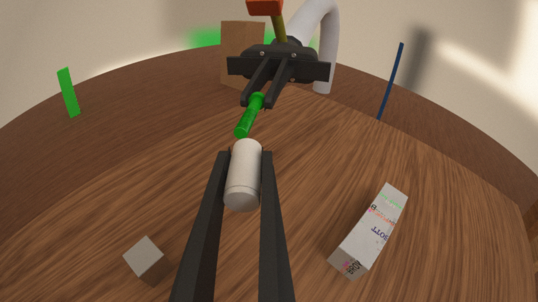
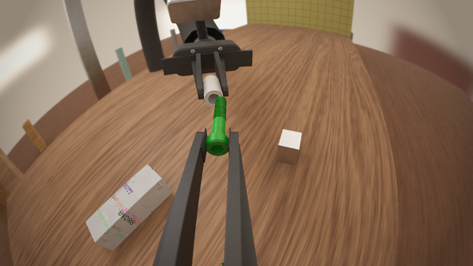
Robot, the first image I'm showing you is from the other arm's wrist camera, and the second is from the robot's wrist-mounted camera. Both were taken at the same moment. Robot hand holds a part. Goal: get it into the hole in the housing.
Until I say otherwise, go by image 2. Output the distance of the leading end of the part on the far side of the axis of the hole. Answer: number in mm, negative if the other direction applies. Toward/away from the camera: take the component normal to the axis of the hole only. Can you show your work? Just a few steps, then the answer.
Image 2: leading end at (221, 100), hole at (213, 99)
Image 1: leading end at (240, 133), hole at (247, 150)
Let g be the gap along the axis, d the offset away from image 2's camera, and s the offset to the right in image 2
s ≈ 4.9 mm
In image 2 it looks 2.1 mm out along the axis: 0.49 g + 0.87 d - 0.03 s = 2.1
In image 1 it looks 8.1 mm out along the axis: 0.64 g - 0.77 d - 0.04 s = 8.1
Solving: g = 9.6 mm, d = -2.8 mm
=> -2.8
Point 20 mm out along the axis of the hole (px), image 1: (250, 128)
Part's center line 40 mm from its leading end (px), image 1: (256, 102)
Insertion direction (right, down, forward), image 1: [0.00, 0.64, -0.77]
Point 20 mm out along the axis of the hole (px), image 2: (216, 113)
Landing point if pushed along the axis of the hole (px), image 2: (219, 94)
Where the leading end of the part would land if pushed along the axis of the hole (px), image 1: (238, 144)

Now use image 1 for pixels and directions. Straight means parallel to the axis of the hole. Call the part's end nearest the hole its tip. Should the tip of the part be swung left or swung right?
It should be swung right.
